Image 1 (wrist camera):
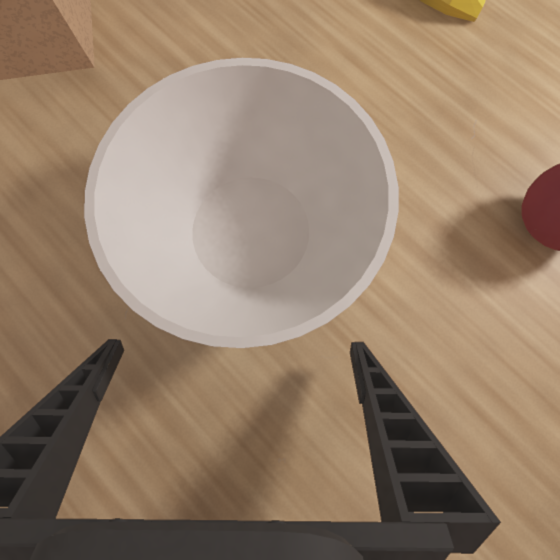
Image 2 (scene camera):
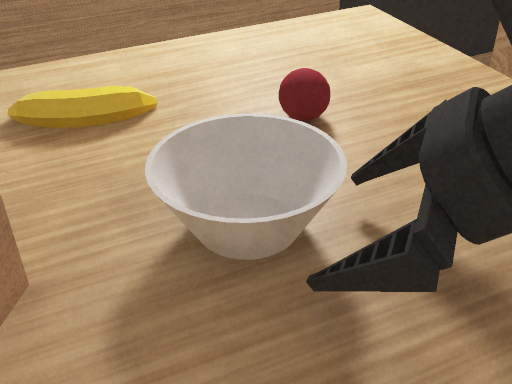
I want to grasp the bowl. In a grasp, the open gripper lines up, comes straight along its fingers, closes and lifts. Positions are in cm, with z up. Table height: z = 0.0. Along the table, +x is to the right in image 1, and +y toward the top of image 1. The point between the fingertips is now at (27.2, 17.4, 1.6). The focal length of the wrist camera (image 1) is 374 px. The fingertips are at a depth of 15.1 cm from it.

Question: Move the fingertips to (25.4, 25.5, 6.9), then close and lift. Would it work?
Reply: No
